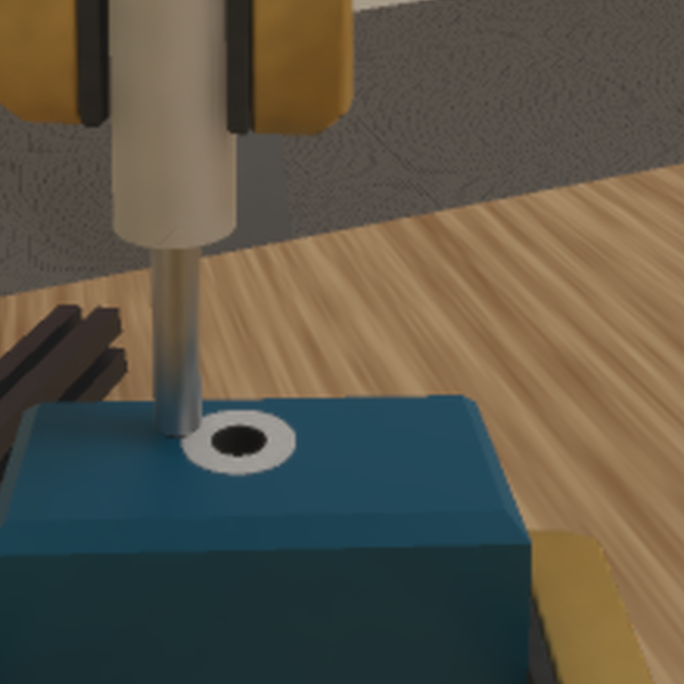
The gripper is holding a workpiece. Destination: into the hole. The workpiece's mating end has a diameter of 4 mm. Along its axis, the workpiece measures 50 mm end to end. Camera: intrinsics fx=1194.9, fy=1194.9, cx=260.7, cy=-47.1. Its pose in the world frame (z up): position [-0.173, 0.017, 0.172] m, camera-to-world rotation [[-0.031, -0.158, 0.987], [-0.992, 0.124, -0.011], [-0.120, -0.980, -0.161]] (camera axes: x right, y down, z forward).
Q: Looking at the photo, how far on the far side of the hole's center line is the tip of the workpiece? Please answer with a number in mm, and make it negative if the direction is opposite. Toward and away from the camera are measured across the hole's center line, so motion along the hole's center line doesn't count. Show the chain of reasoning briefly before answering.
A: Tip at (177, 429), hole at (238, 440)
Gap along the axis ≈ 0.2 mm
Pushed straight in, it lands at (177, 431)
Its miss has a component of 11.7 px farther from the camera
Scale that way ≈ 6.71 px/mm
Offset = 11.7 / 6.71 = 1.7 mm
Final answer: 1.7

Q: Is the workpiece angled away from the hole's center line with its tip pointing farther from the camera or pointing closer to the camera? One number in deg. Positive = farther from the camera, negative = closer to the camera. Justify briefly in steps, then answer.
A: If it were straight, the workpiece would be seen about 59° from end-on
It's seen about 59° from end-on
Its tail end leans 59 - 59 = 0°
Final answer: 0

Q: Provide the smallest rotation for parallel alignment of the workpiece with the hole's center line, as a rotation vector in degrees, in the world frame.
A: [0, 1, 0]

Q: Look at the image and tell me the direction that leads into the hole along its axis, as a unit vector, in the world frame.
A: [0.00, 0.12, -0.99]

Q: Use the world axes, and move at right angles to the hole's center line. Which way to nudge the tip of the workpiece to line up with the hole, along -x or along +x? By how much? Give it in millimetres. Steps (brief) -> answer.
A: Move right ≈ 5.0 mm, along [0.02, -0.99, -0.12]
Move farther from the camera ≈ -1.7 mm, along [1.00, 0.02, 0.00]
x: 5.0 × 0.02 + -1.7 × 1.0 = -1.6 mm
Final answer: -x, 1.6 mm

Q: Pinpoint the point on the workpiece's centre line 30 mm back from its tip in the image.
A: (172, 79)

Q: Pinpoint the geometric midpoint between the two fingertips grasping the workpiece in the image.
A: (172, 121)

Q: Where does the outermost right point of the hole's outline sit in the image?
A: (267, 440)

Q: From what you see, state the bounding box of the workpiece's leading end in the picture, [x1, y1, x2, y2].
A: [161, 419, 194, 438]

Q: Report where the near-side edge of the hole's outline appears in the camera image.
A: (239, 457)

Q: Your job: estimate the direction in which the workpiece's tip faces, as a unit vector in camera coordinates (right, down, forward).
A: [0.00, 0.99, 0.17]

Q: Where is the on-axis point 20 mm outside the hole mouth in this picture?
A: (237, 207)

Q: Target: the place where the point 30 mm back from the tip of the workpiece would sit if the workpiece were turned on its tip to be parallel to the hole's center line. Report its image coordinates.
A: (172, 78)

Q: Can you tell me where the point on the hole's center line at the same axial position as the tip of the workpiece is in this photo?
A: (238, 439)
